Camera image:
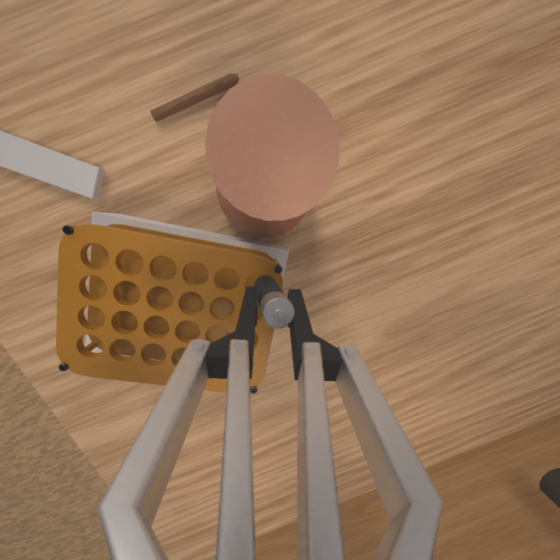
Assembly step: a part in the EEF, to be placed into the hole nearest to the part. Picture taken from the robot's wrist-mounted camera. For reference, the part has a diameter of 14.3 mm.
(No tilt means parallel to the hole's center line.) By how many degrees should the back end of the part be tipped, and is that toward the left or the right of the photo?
5°, toward the left.

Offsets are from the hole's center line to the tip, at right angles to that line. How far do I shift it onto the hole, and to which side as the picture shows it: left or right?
5.0 mm to the left

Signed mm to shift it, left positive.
5.0 mm

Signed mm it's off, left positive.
-5.0 mm
